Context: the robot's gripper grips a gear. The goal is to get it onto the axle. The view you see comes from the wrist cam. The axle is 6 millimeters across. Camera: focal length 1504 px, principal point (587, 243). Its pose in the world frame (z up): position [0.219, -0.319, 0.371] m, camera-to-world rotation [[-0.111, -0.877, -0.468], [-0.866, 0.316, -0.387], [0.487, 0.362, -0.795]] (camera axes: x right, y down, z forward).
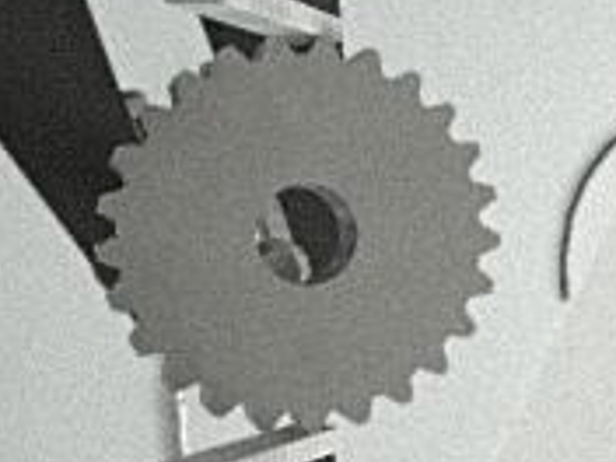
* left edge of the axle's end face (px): (255, 273)

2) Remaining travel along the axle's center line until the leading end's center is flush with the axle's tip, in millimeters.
Can't tell exactly when looking along the axis: roughly 0 to 15 mm. A look from the side would settle it.

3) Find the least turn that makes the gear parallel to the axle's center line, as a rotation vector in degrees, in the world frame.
[4, -2, -2]
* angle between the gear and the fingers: 31 degrees

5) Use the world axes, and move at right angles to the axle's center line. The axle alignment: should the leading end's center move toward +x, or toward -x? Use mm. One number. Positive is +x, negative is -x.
-3
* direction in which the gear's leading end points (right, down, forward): [-0.33, -0.01, 0.94]

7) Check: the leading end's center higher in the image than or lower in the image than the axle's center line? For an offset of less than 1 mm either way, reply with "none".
higher

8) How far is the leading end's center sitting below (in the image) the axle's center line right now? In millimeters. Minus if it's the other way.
-3
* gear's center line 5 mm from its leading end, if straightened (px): (306, 234)

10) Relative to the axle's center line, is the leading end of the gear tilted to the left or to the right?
right

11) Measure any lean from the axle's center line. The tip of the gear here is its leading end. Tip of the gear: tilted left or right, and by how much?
Right by 5°
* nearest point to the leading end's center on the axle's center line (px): (287, 274)
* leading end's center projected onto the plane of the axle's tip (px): (282, 234)

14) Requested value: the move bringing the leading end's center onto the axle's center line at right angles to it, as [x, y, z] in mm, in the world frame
[-2.8, 1.4, 1.1]
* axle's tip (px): (278, 272)
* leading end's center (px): (292, 234)
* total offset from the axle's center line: 3 mm
